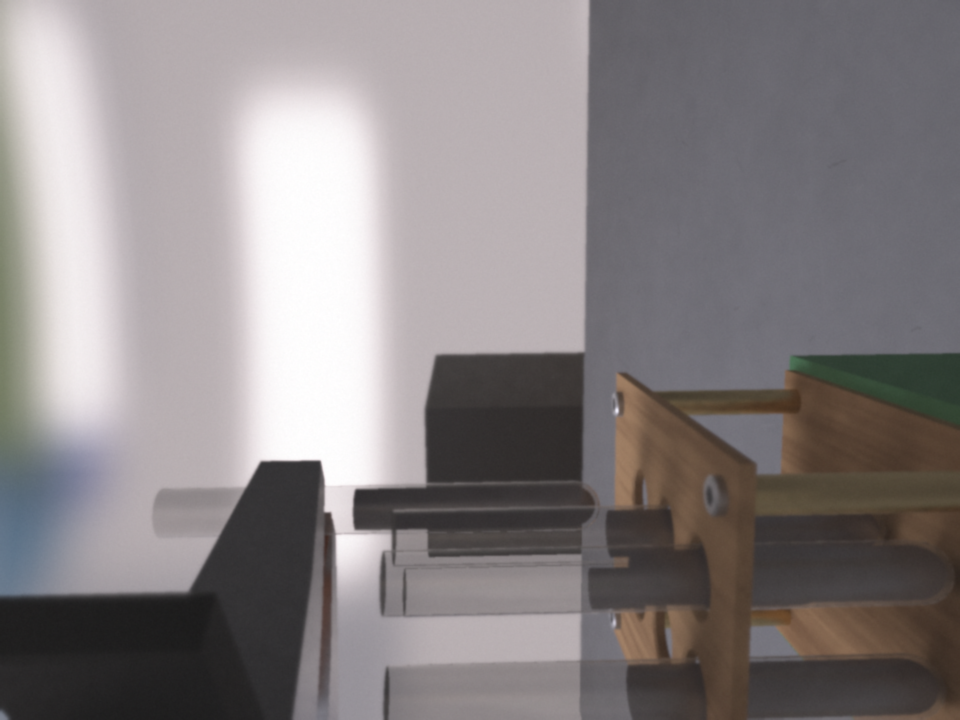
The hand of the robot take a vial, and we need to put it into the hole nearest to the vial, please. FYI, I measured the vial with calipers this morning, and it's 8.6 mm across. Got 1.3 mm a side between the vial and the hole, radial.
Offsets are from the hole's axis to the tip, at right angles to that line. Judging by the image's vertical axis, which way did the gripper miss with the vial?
Down
